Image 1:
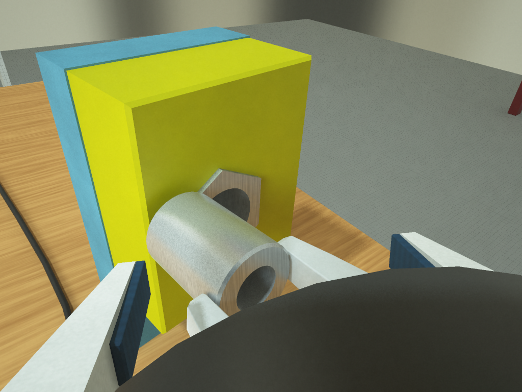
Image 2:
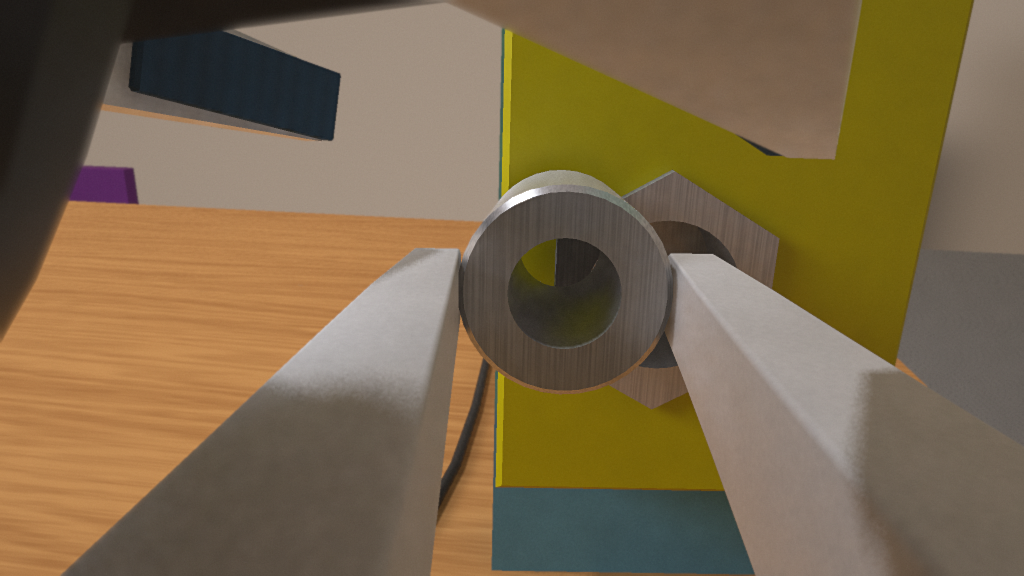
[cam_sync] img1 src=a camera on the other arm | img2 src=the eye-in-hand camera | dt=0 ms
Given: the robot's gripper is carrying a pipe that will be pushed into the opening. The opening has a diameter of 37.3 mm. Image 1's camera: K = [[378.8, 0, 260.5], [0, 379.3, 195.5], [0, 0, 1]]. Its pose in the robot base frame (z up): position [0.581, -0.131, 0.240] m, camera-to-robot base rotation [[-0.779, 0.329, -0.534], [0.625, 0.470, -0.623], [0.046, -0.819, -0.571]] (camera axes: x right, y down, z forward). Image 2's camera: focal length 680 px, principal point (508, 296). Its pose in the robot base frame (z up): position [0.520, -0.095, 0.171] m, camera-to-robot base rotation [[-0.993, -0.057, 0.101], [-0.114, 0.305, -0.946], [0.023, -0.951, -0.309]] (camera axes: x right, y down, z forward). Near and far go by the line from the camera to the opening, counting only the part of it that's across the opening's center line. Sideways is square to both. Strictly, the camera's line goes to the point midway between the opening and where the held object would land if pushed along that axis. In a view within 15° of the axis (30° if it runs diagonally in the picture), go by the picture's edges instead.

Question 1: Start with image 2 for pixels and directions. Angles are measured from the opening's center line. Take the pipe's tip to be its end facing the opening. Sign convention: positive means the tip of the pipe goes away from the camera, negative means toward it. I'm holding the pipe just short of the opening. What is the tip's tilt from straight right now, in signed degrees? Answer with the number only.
6
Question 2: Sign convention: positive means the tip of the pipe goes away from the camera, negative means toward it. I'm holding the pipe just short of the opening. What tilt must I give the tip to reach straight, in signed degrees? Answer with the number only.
-6
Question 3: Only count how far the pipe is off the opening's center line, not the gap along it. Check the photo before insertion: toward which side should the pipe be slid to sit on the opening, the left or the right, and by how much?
The right, 15 mm
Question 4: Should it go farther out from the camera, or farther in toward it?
Farther out from the camera, 24 mm.
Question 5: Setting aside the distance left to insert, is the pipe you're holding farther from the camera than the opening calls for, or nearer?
Nearer
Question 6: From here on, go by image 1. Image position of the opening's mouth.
(223, 222)
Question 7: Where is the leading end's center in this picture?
(184, 229)
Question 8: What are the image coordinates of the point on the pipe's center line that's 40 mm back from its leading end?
(243, 277)
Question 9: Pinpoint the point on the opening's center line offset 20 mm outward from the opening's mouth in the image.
(251, 242)
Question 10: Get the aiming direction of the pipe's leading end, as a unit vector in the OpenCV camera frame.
[-0.67, -0.38, 0.64]
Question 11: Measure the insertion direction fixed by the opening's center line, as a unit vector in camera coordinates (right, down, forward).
[-0.71, -0.43, 0.55]
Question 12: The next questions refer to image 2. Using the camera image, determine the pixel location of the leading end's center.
(559, 247)
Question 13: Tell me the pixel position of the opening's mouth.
(662, 297)
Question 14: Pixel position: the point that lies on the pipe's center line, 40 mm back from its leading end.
(563, 284)
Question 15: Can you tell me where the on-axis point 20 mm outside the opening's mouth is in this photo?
(683, 326)
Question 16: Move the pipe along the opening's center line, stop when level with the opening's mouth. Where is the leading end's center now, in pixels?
(558, 243)
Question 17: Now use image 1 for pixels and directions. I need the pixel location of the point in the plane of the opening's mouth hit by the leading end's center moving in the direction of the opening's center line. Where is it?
(178, 224)
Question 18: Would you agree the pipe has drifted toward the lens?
Yes
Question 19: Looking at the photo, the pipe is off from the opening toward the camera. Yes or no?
Yes
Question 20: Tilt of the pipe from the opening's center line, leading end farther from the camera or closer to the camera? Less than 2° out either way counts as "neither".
farther
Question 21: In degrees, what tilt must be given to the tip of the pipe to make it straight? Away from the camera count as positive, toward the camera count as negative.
-6°
